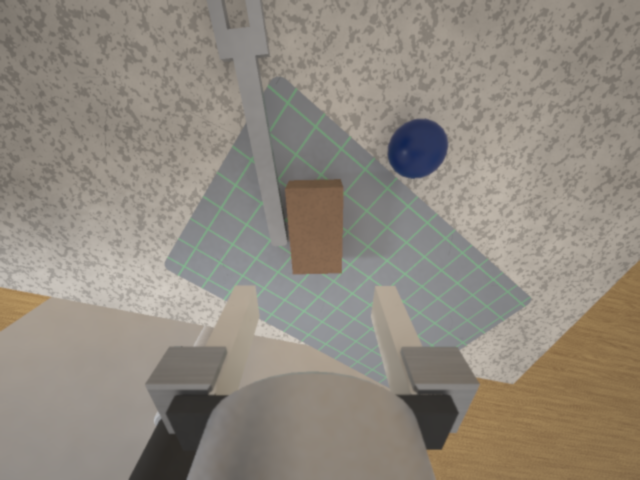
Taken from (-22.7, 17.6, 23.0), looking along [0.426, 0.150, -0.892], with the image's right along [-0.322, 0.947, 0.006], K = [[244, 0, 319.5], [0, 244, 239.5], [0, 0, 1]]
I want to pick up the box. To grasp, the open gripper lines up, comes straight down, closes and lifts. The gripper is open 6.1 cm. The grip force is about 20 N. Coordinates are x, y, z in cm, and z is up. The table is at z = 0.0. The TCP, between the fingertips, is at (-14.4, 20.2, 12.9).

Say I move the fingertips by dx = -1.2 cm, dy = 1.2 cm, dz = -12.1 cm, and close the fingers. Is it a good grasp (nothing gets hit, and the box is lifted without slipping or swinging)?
No

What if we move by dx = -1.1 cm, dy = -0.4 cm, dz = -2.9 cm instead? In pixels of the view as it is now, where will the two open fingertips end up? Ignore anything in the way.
(265, 254) and (364, 255)

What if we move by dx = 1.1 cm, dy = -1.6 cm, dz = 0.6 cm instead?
(220, 317) and (338, 317)

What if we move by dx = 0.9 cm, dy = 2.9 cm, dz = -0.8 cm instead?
(305, 315) and (408, 315)

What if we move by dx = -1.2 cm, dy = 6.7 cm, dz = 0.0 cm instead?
(382, 315) and (492, 315)

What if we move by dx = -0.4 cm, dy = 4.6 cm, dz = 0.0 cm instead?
(341, 316) and (451, 317)

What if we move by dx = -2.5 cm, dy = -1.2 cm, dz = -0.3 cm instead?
(246, 253) and (370, 254)

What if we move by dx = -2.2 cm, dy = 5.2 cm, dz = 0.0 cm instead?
(365, 294) and (481, 294)
